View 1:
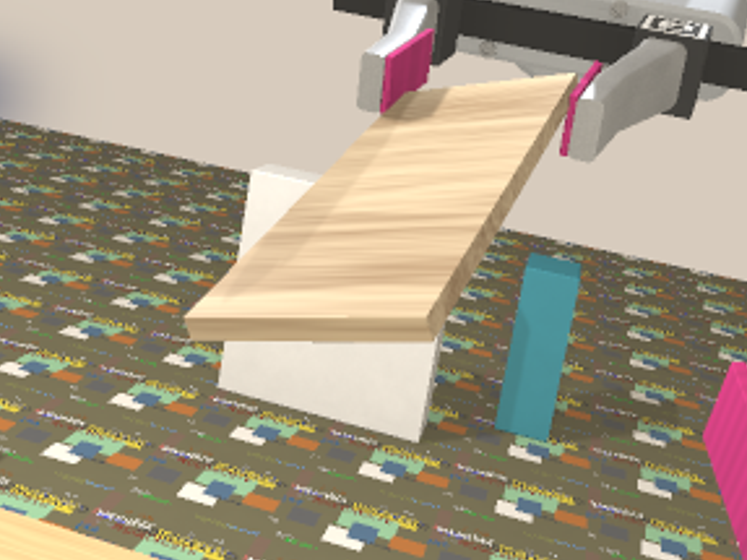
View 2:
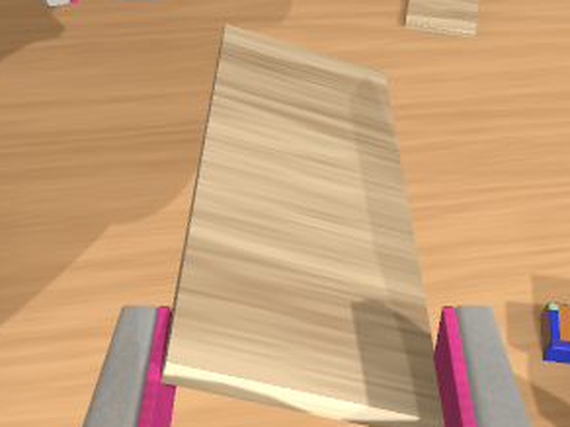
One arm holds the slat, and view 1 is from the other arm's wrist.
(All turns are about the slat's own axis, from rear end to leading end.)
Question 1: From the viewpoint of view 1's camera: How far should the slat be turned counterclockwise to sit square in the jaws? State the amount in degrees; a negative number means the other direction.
-19.1

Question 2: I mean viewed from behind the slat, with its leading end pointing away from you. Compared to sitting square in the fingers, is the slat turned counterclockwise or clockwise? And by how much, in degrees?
Clockwise, 19.1 deg

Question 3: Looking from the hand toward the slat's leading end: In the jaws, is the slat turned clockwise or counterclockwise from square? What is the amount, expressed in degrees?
Clockwise, 19.1 deg
